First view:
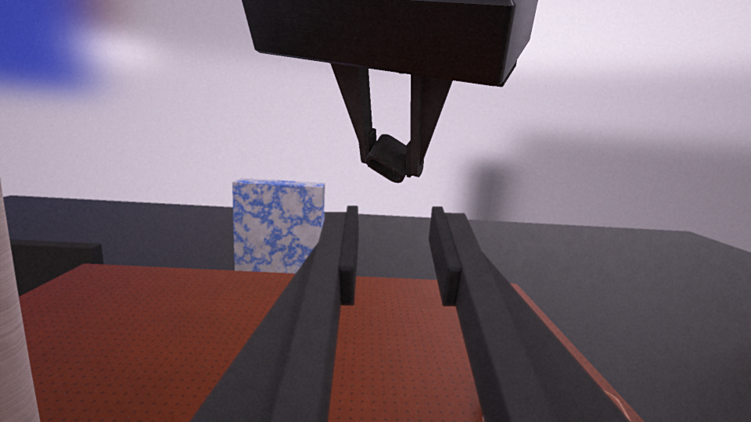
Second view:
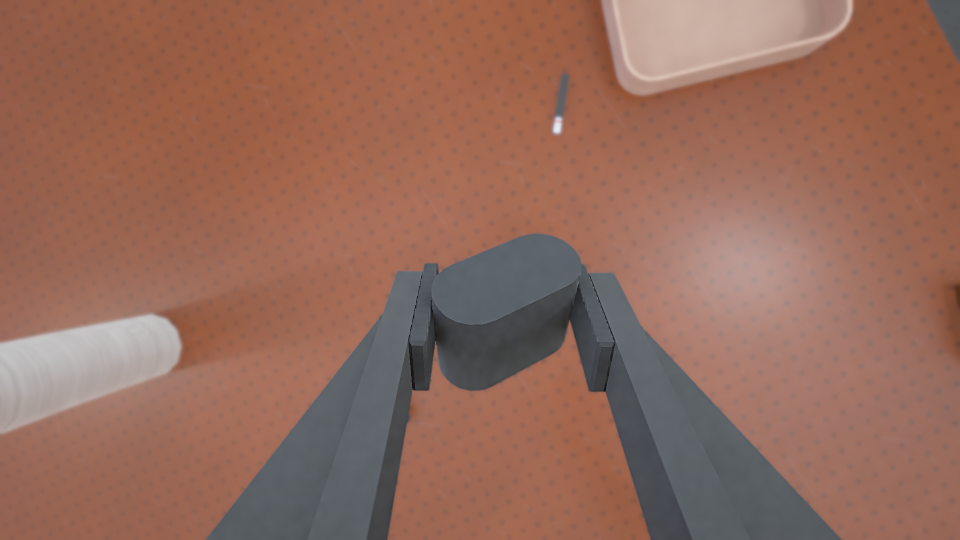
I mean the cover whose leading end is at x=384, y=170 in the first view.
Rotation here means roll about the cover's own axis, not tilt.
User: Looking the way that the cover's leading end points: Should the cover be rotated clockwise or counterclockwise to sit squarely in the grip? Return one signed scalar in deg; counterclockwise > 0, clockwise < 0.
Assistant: -31
